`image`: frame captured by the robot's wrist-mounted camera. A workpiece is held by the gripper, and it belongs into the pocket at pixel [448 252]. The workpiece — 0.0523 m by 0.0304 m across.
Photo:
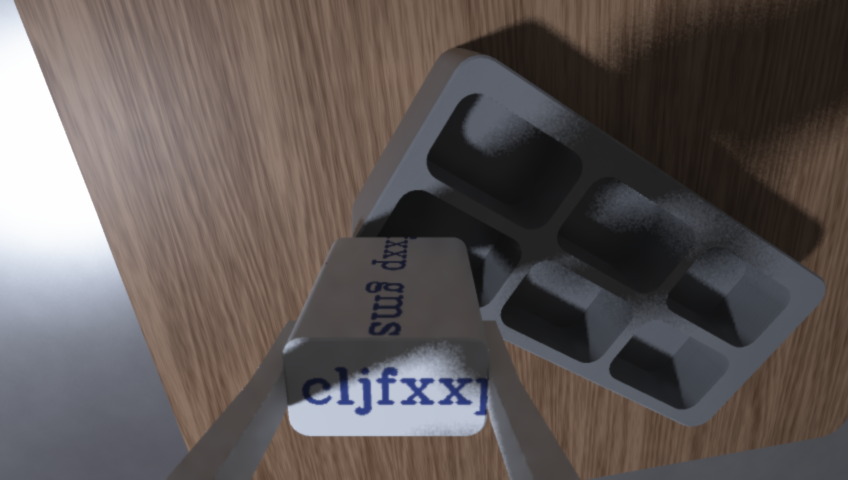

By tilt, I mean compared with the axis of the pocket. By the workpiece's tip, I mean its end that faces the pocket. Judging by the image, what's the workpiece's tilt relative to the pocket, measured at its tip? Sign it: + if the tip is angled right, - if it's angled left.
5.7°
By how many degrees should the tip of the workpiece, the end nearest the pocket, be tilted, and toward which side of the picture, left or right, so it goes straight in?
5.7° to the left
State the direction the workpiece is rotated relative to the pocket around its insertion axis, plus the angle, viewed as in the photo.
counterclockwise, 31.2°
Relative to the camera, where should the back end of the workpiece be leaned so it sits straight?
Away from the camera
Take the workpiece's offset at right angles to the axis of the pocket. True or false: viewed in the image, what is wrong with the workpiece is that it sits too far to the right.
False
